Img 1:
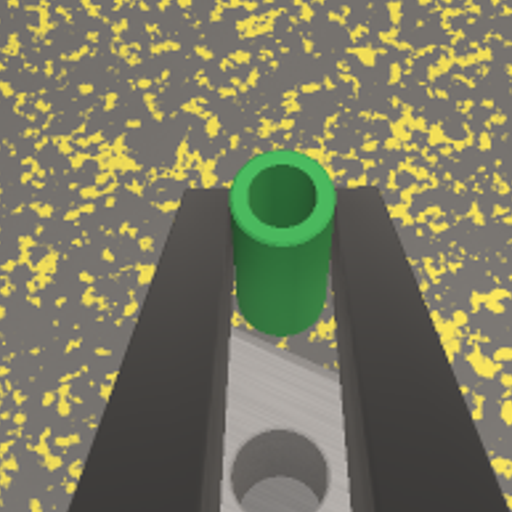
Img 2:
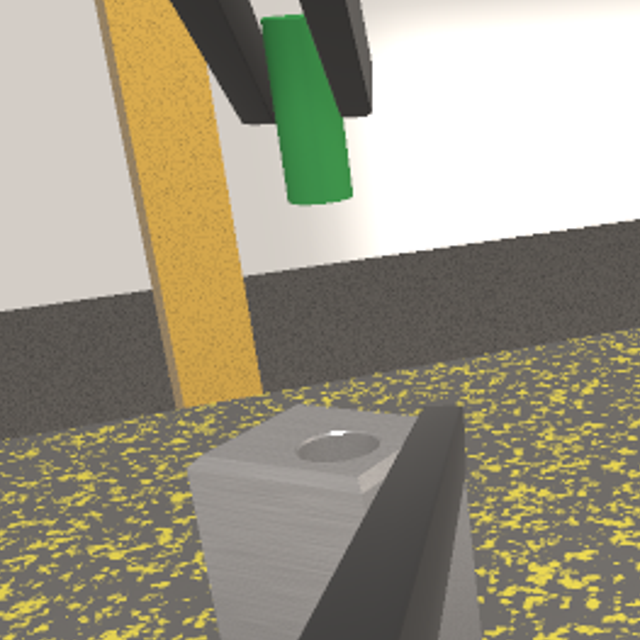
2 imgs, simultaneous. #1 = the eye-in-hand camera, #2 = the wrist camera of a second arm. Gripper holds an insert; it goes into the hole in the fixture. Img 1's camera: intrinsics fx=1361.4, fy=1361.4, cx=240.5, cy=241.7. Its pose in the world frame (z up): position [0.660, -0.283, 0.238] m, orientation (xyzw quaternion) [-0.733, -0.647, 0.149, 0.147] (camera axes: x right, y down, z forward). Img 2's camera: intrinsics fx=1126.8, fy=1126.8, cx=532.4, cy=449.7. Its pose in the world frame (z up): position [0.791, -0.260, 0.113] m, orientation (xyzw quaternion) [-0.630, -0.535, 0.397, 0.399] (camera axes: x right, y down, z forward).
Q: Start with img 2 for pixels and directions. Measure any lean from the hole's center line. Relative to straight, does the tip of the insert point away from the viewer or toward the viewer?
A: away
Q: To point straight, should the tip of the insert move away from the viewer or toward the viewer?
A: toward
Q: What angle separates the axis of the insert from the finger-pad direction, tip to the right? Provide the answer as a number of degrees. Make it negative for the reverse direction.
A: 0
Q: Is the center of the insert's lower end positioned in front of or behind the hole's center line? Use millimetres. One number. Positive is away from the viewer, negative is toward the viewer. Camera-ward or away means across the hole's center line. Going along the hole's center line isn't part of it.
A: +12
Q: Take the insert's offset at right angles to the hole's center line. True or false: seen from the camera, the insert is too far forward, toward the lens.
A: False
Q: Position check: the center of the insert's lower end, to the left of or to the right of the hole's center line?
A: Right
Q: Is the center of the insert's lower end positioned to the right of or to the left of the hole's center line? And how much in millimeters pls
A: Right, 3 mm
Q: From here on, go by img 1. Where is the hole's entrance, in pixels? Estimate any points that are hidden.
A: (279, 475)
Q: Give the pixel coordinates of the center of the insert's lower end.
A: (281, 294)
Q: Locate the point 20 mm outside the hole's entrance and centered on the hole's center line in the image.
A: (279, 437)
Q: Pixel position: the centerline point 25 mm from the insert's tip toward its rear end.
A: (282, 209)
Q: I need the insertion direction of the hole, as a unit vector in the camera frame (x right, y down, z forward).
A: [0.03, 0.41, 0.91]
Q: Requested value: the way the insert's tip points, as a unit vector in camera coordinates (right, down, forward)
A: [0.02, 0.38, 0.92]
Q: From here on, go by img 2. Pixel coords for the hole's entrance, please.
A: (338, 445)
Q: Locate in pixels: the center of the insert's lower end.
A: (320, 198)
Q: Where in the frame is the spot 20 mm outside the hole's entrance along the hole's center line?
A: (321, 331)
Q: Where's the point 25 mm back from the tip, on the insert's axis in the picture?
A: (298, 38)
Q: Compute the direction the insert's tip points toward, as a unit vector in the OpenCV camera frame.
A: [0.07, 0.92, 0.39]
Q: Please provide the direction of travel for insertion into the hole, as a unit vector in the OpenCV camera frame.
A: [0.07, 0.93, 0.37]
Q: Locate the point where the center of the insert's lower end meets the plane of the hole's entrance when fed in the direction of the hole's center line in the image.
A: (352, 420)
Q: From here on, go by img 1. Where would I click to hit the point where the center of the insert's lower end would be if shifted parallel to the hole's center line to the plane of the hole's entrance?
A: (281, 394)
